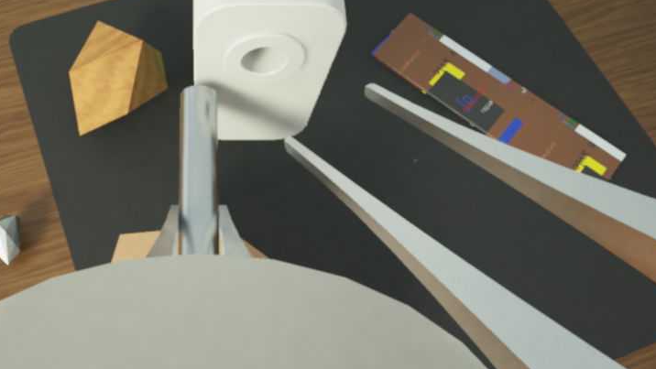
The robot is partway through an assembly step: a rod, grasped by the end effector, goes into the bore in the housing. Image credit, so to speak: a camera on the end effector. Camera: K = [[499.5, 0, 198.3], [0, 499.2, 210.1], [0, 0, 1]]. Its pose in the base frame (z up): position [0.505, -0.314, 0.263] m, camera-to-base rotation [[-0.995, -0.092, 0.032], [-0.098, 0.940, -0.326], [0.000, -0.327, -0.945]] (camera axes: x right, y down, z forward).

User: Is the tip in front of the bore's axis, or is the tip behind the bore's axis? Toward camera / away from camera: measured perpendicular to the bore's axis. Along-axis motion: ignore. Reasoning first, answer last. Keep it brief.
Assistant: Tip at (198, 95), bore at (264, 61)
Gap along the axis ≈ 2.3 mm
Pushed straight in, it lands at (198, 89)
Its miss has a component of 25.3 px away from the viewer
Scale that way ≈ 1.83 px/mm
Offset = 25.3 / 1.83 = 13.8 mm
Answer: behind

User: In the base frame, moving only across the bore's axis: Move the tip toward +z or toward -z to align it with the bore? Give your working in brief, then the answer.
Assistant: Move to the right ≈ 20.8 mm, along [-0.99, -0.10, 0.07]
Move away from the viewer ≈ -13.8 mm, along [-0.07, -0.01, -1.00]
z: 20.8 × 0.07 + -13.8 × -1.0 = 15.3 mm
Answer: +z

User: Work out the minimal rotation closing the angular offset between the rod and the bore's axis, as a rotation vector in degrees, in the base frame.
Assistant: [0, 0, 0]

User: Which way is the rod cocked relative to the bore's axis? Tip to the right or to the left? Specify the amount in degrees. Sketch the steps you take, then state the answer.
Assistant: Tip at (198, 95)
50 mm back along its center line: (198, 242)
If it were straight, that would be at (198, 242)
The difference has a component of 0.1 px to the left
At about 3.35 px/mm, that's 0.1 / 3.35 = 0.0 mm
Its rear end leans asin(0.0 / 50) = 0° that way
Answer: 0°

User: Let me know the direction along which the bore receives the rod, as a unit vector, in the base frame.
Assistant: [0.10, -1.00, 0.00]

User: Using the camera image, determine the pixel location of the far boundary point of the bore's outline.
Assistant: (263, 74)

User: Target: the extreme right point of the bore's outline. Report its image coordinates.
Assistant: (286, 60)

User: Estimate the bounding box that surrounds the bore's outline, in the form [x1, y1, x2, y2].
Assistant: [242, 48, 286, 74]

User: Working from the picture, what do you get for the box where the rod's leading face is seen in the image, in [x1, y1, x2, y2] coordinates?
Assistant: [180, 85, 217, 105]

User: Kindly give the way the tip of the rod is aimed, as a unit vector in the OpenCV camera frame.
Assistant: [0.00, -0.94, 0.33]

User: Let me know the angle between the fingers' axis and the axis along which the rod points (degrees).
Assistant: 54°
